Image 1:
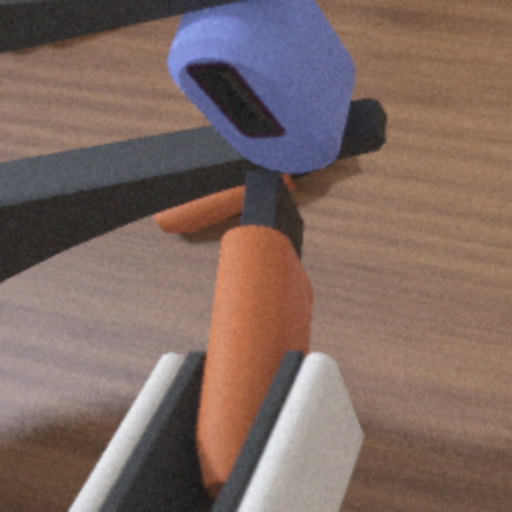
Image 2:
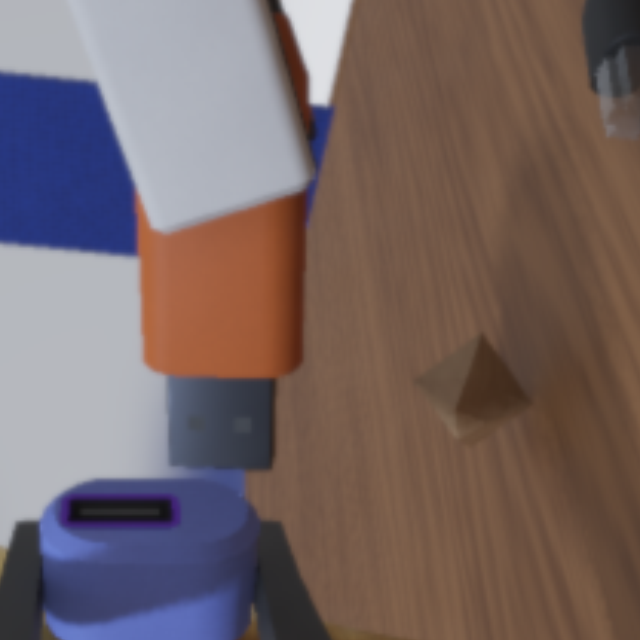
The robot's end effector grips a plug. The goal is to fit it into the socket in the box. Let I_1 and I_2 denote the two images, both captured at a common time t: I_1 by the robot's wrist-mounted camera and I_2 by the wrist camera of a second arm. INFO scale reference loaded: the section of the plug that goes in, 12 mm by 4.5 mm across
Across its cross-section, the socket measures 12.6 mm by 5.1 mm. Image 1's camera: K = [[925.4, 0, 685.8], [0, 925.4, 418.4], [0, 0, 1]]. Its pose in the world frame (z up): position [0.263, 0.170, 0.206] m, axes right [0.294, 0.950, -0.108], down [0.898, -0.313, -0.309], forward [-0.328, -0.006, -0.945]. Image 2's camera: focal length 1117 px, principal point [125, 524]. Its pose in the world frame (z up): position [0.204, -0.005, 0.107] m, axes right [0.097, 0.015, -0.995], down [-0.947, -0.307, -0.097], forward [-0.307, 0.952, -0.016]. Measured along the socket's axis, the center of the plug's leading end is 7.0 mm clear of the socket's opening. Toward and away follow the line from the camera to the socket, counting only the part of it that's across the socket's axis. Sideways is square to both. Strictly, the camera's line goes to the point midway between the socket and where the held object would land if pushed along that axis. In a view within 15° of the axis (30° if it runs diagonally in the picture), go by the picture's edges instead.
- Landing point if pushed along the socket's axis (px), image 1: [286, 158]
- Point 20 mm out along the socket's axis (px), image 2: [119, 365]
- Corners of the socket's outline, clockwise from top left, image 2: [69, 498], [171, 498], [173, 523], [67, 523]

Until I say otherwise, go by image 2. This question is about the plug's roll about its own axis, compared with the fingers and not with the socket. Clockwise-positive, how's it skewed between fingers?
+4.6°

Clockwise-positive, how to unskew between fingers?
-4.6°
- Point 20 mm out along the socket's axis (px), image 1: [202, 224]

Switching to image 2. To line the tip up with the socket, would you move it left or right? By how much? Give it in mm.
Left, 12 mm

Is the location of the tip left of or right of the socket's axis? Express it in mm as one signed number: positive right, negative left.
12
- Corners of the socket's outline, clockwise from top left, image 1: [192, 69], [227, 66], [280, 131], [247, 134]

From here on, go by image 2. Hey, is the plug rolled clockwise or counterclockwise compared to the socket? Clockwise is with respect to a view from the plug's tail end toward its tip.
Clockwise

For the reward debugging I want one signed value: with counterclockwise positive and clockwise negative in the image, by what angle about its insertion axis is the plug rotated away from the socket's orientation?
-12.6°

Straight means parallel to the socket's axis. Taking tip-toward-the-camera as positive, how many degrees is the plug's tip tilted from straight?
9.6 degrees

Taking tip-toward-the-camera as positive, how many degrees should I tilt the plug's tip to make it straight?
-9.6 degrees
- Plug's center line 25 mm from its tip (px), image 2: [221, 250]
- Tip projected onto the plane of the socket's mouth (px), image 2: [219, 510]
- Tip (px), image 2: [222, 461]

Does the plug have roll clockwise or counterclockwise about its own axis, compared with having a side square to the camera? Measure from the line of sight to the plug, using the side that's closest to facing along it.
Clockwise

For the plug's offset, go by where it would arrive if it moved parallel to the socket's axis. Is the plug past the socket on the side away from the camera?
Yes

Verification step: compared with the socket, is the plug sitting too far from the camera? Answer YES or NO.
YES
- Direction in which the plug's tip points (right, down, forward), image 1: [-0.12, -0.89, 0.45]
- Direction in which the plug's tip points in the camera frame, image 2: [0.04, 0.89, 0.45]
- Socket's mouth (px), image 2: [120, 510]
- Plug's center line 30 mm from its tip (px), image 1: [259, 375]

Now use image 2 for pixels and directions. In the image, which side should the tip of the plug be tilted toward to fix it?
Left

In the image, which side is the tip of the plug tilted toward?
Right
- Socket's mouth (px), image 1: [238, 102]
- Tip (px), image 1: [276, 197]
